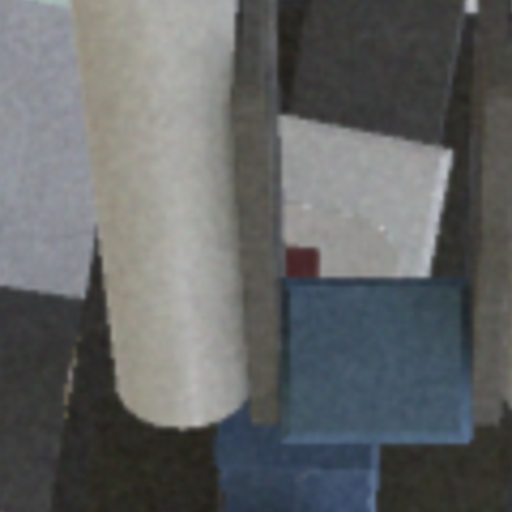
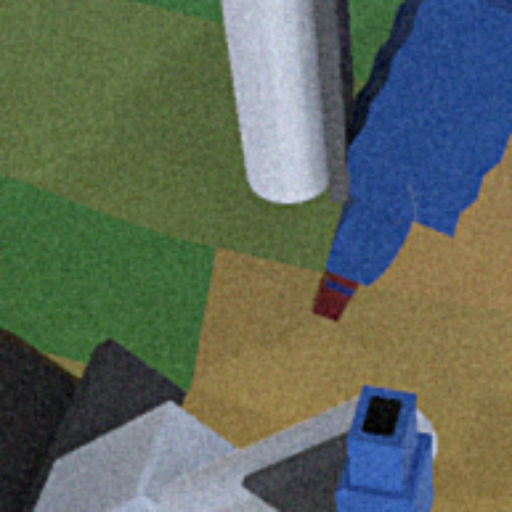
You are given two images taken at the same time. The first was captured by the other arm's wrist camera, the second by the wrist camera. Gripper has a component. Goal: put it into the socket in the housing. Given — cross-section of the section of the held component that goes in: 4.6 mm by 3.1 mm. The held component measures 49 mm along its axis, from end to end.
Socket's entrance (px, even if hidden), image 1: (375, 366)
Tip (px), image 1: (285, 265)
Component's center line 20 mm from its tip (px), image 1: (295, 377)
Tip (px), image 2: (328, 301)
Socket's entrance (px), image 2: (382, 416)
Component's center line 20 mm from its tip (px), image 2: (392, 186)
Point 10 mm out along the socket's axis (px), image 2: (378, 359)
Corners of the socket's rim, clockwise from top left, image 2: (371, 395), (403, 400), (393, 437), (360, 432)
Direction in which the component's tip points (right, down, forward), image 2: [-0.37, 0.43, 0.83]
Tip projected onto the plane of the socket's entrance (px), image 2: (334, 362)
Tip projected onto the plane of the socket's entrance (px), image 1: (278, 256)
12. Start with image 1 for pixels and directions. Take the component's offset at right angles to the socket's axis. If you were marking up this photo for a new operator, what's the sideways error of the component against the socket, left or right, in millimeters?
Left, 6 mm
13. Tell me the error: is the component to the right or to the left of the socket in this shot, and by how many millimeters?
To the left, 6 millimeters
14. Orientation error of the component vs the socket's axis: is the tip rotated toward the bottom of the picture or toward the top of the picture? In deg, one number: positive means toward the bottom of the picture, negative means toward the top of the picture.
-22
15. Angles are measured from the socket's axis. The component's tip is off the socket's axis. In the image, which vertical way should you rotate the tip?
Down
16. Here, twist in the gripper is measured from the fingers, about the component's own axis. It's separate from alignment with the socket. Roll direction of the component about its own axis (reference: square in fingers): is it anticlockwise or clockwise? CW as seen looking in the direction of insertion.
Clockwise
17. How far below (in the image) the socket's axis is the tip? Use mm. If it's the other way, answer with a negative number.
-7
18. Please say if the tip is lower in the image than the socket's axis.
No
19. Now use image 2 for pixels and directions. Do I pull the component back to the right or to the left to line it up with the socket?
right
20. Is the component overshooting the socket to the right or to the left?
left
